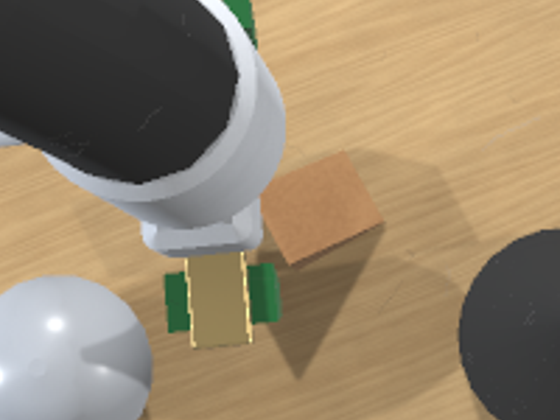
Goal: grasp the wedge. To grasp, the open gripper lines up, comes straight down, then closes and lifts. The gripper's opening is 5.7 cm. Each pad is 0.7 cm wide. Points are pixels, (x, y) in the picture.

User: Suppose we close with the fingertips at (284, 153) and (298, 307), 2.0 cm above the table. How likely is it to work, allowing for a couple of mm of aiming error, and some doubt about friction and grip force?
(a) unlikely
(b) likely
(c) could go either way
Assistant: b
